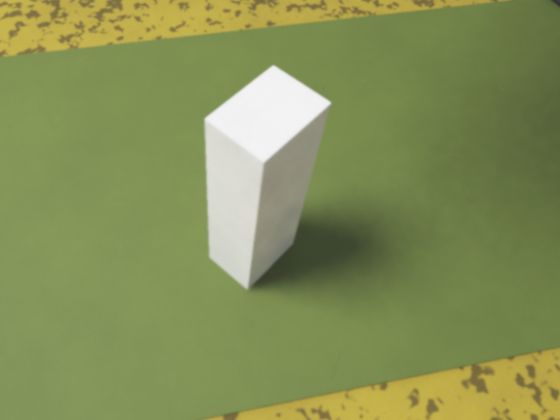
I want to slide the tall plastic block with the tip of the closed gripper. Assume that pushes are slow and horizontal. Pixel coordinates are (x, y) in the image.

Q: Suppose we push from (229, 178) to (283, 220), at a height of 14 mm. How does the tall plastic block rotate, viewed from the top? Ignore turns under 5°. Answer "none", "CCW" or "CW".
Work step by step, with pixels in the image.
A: In the image, it goes mostly right.
The center of mass is at (258, 195). Projected to the push's height, it's at (253, 235).
The push's line passes above the center of mass.
Pushing right, above the center of mass, turns it clockwise.
Answer: CW
